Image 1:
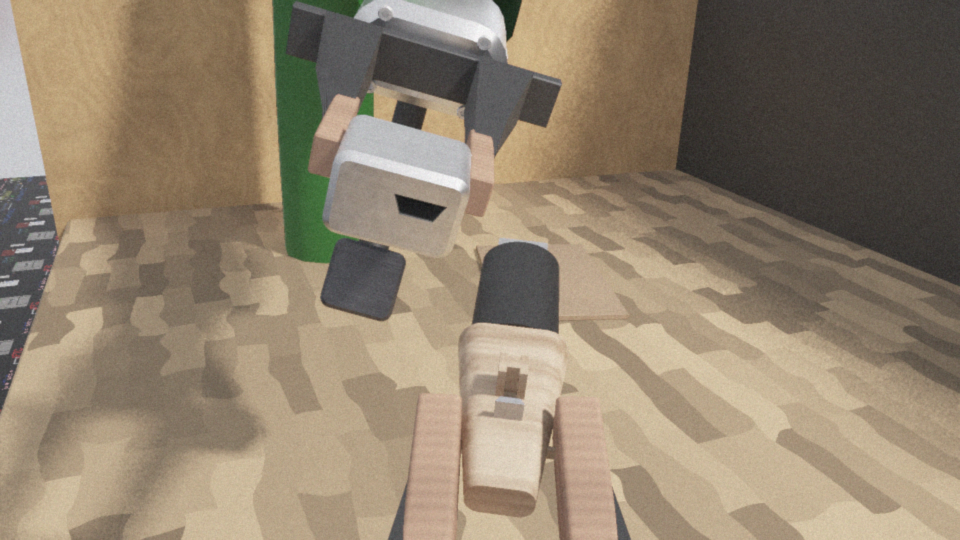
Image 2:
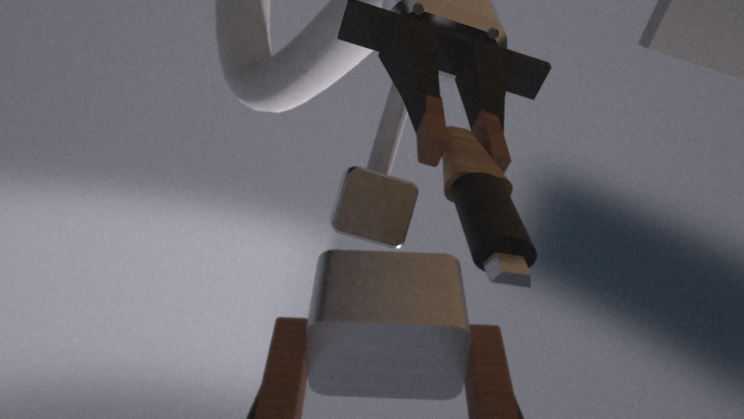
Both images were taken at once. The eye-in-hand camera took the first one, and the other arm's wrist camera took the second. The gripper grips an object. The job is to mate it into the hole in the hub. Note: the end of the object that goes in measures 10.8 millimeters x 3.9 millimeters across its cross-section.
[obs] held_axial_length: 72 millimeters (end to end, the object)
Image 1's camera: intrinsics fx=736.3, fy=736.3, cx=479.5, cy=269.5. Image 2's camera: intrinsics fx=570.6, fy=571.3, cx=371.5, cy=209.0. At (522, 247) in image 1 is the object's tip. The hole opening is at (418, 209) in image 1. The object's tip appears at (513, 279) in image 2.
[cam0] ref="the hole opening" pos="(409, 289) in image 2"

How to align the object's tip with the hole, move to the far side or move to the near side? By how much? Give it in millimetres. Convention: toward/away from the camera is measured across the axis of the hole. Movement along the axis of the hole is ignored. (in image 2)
Near side, 5.5 mm
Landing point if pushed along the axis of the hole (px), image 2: (517, 294)
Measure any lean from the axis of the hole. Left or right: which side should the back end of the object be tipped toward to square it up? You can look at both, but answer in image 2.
Right
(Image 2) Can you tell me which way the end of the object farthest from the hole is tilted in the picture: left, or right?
Left
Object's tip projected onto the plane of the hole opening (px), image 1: (521, 236)
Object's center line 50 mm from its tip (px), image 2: (469, 168)
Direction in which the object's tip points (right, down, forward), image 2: [0.06, 0.57, -0.82]
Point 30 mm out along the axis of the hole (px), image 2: (406, 213)
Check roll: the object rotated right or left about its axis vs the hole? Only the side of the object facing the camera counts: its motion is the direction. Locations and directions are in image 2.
Right
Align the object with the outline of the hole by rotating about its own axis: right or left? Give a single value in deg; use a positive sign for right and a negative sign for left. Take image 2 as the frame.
-12
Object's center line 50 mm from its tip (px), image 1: (509, 395)
